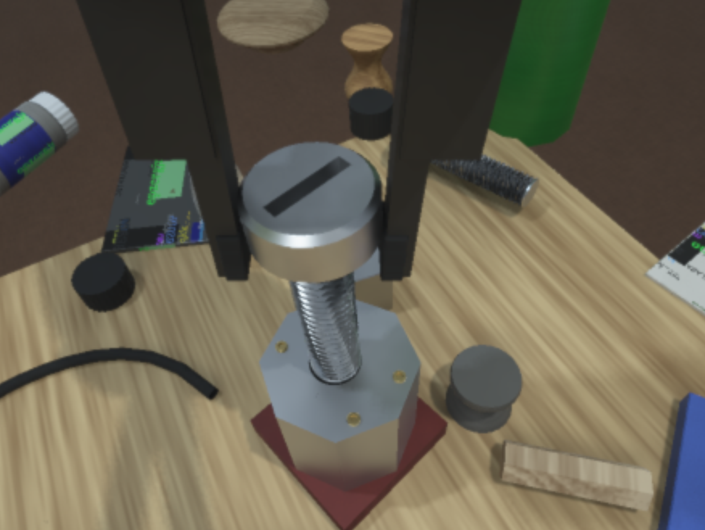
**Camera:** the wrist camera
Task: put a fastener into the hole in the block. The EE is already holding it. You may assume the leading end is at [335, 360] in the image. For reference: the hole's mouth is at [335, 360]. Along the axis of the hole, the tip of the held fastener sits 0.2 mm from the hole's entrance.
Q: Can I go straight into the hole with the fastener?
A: Yes. It's lined up and straight, so guide it straight in.
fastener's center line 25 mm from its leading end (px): [330, 326]
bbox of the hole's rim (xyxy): [308, 337, 361, 385]
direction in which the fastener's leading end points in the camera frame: [0.07, 0.63, 0.78]
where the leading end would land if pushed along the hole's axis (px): [335, 360]
